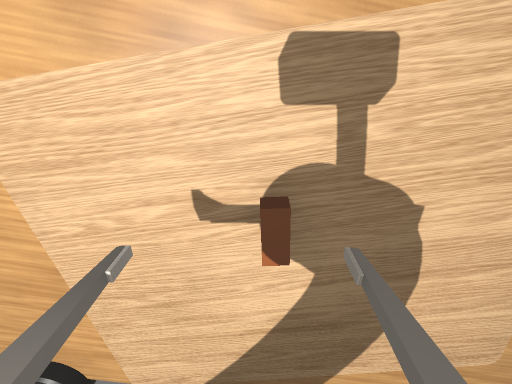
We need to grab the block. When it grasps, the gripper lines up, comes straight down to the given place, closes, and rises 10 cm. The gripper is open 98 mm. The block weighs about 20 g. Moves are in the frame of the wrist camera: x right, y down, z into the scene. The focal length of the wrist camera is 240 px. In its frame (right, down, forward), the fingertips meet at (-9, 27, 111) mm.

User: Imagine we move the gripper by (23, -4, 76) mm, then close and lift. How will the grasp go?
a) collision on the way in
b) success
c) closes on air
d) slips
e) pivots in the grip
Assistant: b

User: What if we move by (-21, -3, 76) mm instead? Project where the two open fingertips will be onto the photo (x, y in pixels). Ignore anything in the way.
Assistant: (155, 222) and (280, 223)

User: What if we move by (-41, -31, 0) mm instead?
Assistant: (43, 183) and (253, 184)

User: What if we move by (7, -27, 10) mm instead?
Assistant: (156, 191) and (351, 192)

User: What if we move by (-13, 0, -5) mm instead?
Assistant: (97, 252) and (317, 254)

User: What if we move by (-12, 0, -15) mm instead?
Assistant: (82, 259) and (326, 262)

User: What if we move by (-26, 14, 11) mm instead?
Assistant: (92, 272) and (284, 274)

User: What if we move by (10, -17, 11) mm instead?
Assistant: (163, 210) and (355, 211)
